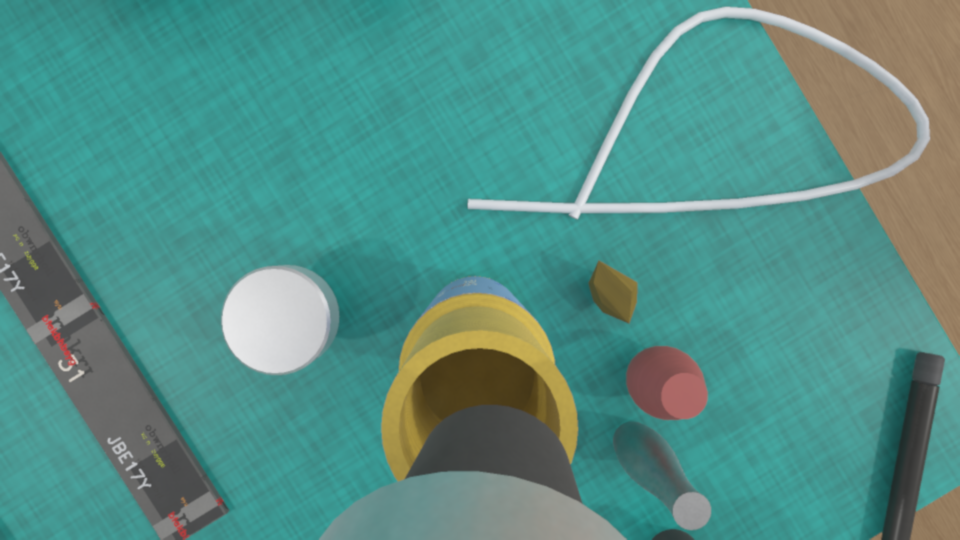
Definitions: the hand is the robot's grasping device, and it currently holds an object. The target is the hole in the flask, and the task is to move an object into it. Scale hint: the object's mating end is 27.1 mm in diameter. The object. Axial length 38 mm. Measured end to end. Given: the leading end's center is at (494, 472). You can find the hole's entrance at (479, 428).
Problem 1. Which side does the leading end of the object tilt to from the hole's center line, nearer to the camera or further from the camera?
nearer
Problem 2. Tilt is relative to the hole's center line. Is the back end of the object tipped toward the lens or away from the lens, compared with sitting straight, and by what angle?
Away from the lens, 13°
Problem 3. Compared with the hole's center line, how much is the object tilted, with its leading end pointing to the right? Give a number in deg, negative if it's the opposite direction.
7
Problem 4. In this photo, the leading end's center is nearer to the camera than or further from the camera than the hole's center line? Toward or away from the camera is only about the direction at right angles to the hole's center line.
further
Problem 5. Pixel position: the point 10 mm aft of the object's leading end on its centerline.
(489, 521)
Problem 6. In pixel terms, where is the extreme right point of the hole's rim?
(560, 422)
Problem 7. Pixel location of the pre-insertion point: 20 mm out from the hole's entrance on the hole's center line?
(481, 479)
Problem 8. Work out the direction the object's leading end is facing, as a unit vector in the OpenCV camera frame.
[0.11, -0.26, 0.96]
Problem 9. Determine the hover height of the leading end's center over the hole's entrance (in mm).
11 mm
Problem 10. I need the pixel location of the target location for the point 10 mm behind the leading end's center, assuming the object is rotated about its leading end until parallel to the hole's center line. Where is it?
(497, 504)
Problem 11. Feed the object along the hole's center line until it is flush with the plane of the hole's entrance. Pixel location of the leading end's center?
(491, 445)
